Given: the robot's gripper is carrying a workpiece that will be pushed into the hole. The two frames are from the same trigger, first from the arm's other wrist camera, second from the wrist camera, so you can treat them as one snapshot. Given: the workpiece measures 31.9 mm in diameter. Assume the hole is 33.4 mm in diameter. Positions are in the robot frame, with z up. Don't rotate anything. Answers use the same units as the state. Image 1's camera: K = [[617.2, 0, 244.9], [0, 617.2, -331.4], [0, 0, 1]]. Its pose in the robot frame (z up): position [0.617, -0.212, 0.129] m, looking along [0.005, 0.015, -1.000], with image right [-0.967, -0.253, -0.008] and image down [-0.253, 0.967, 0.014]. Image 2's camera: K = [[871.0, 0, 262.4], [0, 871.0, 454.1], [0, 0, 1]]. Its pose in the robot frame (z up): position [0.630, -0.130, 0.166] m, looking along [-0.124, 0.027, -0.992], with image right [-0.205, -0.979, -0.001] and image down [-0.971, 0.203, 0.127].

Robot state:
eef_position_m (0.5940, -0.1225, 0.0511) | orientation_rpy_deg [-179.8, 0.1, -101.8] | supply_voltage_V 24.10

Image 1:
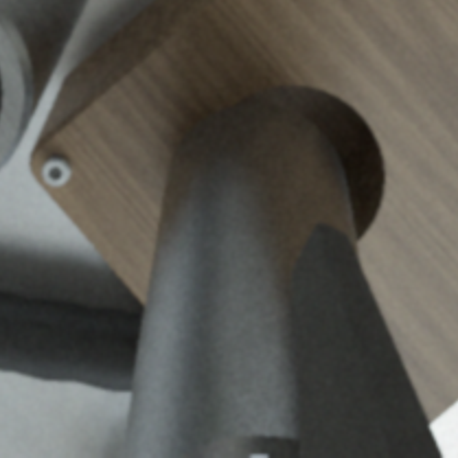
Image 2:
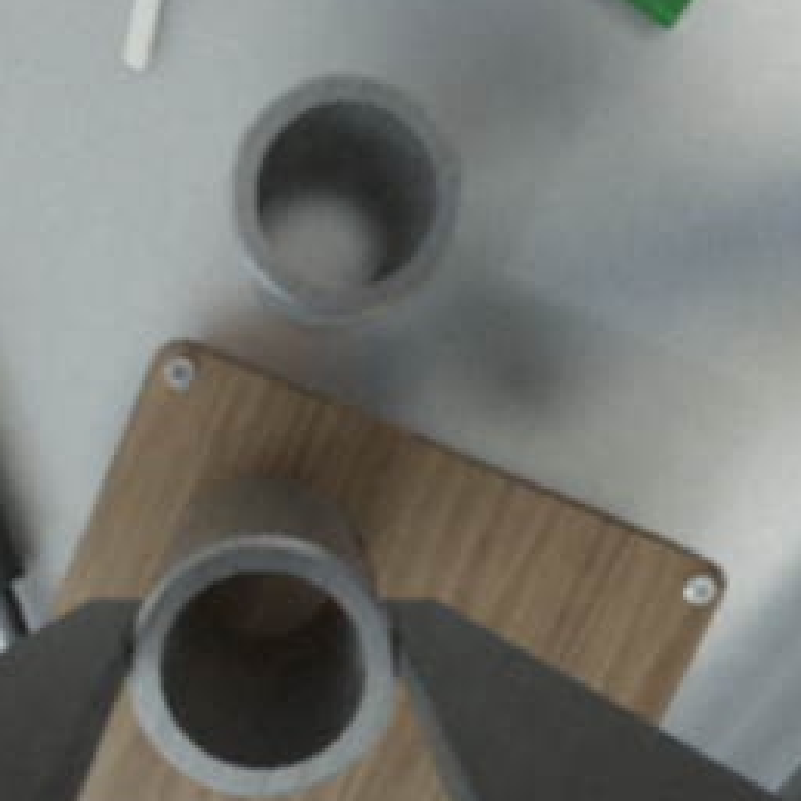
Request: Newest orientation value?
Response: [-179.8, 0.1, -101.8]
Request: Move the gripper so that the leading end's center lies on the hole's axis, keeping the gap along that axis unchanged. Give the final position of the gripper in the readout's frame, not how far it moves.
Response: (0.5877, -0.1249, 0.0511)
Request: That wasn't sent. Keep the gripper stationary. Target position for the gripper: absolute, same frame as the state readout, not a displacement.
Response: (0.5940, -0.1225, 0.0511)
